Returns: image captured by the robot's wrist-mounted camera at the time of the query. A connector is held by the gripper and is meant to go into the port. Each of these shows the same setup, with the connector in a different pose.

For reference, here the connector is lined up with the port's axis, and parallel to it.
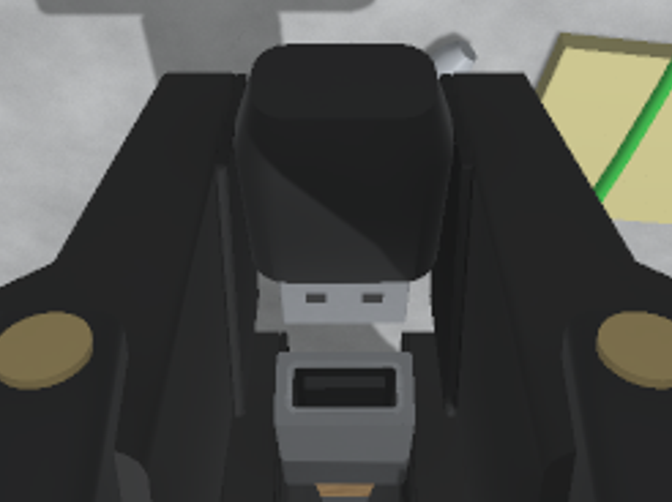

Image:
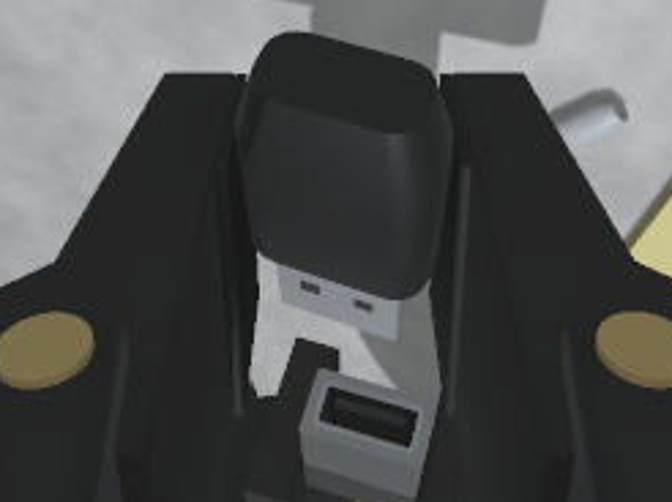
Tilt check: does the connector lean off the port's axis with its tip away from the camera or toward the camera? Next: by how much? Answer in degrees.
0°
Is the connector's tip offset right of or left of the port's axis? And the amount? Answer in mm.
Left, 3.0 mm

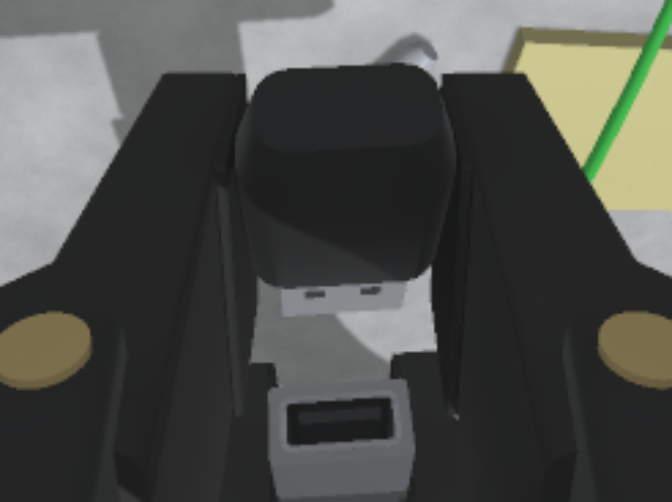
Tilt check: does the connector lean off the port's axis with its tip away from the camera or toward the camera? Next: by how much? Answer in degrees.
Away, 5°
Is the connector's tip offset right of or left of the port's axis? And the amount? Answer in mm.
Right, 0.2 mm

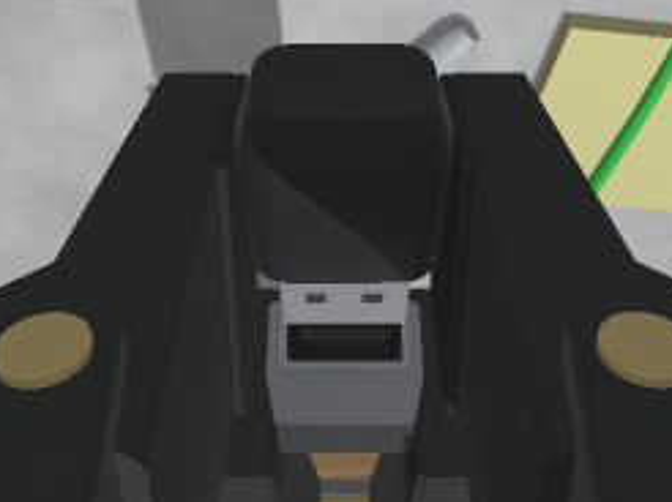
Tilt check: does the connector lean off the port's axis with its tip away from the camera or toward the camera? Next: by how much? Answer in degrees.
0°
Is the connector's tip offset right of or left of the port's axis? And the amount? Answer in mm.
0.0 mm
